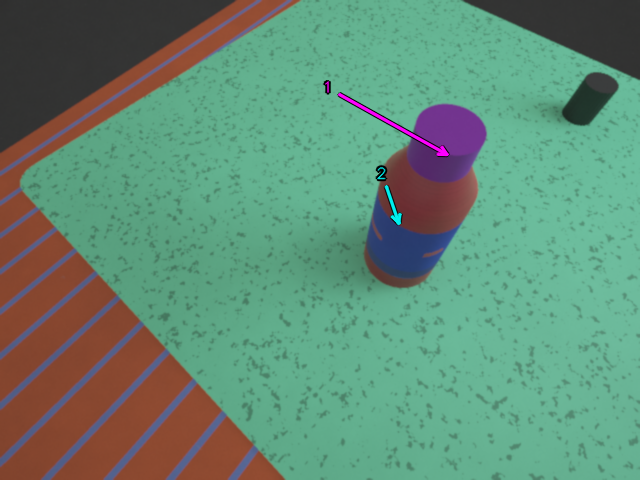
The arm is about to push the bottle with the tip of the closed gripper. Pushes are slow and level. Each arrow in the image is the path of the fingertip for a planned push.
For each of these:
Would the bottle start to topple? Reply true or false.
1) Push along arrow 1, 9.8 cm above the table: true
